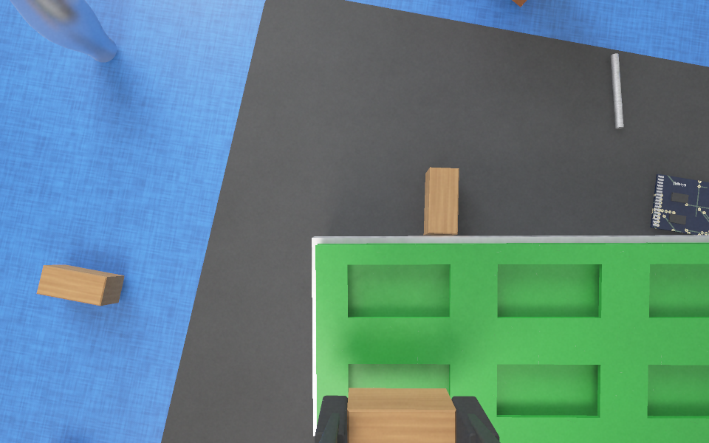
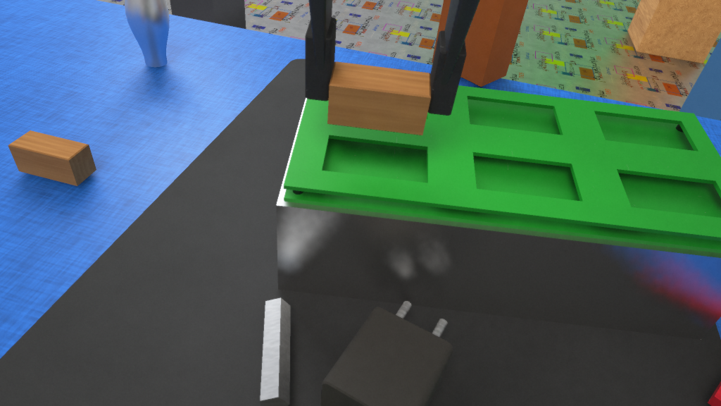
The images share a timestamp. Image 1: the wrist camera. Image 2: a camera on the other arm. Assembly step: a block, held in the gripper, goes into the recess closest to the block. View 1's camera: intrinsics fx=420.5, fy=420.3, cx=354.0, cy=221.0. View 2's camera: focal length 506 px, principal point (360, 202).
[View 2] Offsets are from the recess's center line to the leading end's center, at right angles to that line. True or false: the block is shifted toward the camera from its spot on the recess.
False

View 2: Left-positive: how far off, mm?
2.7 mm
